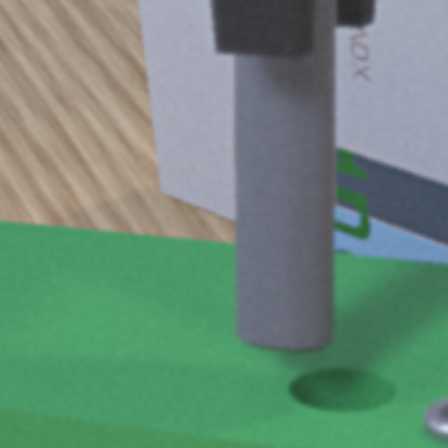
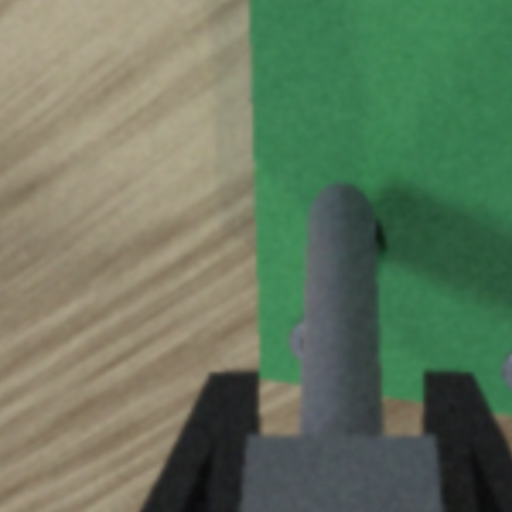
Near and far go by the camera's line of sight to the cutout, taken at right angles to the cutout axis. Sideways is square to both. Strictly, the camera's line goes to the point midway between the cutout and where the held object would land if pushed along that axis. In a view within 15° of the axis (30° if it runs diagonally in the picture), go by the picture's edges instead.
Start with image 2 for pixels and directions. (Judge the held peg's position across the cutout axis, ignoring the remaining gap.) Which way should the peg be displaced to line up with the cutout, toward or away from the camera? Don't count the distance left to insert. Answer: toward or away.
away
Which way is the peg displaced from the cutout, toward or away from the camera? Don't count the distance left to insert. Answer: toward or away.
toward
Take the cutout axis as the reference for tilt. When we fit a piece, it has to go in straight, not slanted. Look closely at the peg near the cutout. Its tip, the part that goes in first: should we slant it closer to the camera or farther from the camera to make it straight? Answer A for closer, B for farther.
A
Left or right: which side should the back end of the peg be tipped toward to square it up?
Left
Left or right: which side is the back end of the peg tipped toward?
Right
